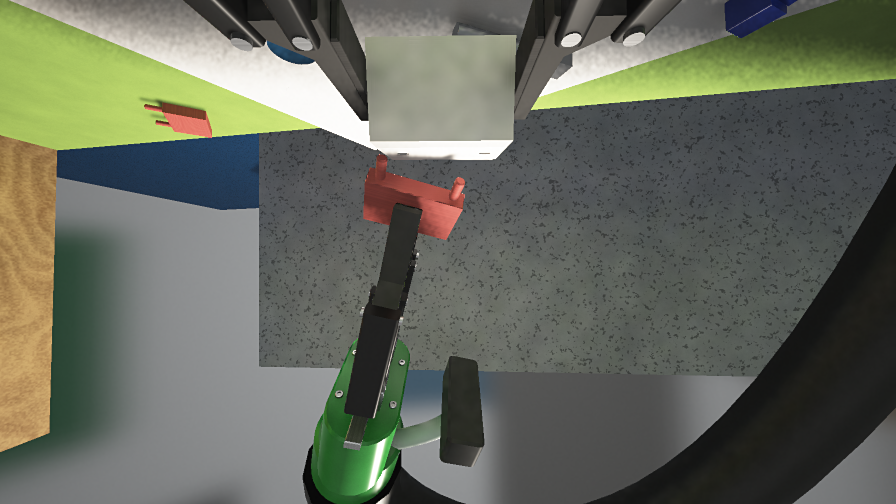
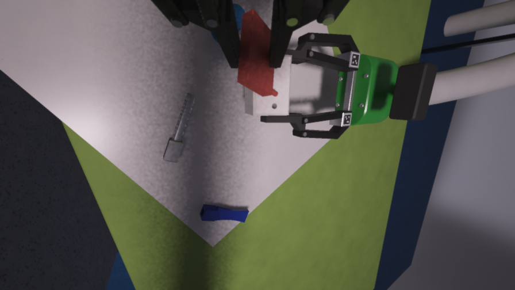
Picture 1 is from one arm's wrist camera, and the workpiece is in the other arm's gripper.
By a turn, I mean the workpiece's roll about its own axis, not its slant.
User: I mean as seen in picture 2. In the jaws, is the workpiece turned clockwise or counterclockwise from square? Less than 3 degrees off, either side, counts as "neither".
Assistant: clockwise

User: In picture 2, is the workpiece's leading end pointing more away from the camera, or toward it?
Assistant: away
